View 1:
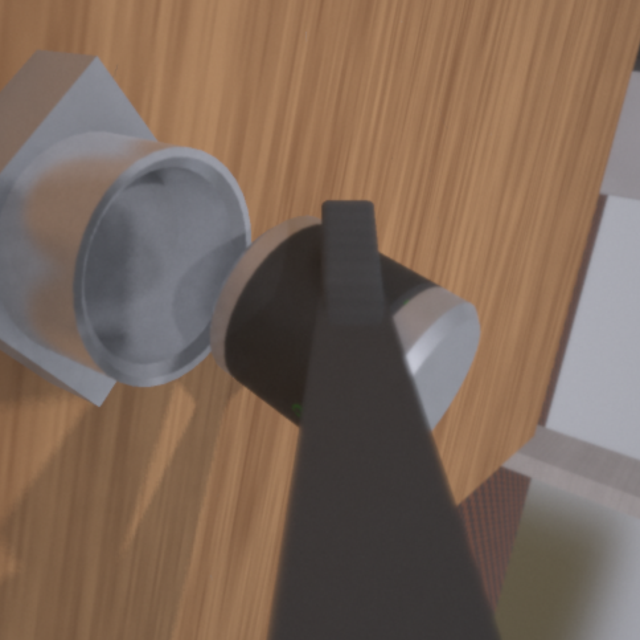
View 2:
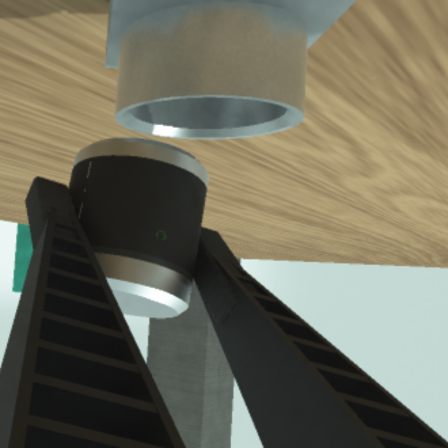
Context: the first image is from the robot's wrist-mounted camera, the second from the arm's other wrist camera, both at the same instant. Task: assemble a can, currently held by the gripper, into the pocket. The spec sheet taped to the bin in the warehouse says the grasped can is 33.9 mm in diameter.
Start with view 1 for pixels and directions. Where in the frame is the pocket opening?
(175, 270)
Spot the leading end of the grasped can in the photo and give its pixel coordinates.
(268, 292)
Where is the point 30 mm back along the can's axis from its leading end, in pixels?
(394, 374)
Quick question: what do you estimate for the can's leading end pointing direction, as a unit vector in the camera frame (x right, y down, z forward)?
[-0.75, -0.48, 0.45]
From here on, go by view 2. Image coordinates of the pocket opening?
(204, 120)
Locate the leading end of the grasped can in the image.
(141, 162)
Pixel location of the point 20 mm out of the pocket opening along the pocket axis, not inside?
(200, 200)
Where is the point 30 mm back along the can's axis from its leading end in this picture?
(120, 273)
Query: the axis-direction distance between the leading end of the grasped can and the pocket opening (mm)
10.0 mm
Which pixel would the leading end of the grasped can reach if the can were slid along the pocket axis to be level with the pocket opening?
(143, 124)
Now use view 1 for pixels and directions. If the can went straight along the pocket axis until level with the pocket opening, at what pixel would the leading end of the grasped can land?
(228, 280)
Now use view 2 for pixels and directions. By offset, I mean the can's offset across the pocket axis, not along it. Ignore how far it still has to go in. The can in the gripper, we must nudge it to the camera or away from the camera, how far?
To the camera, 5.6 mm.
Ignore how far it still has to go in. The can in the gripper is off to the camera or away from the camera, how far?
Away from the camera, 5.6 mm.
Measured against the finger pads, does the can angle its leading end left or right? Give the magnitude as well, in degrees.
0°
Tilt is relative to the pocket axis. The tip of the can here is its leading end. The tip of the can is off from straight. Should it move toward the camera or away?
toward
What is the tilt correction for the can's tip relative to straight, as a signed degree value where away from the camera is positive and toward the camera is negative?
-13°
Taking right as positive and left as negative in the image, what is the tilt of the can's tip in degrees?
6°
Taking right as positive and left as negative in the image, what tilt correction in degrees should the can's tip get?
-6°
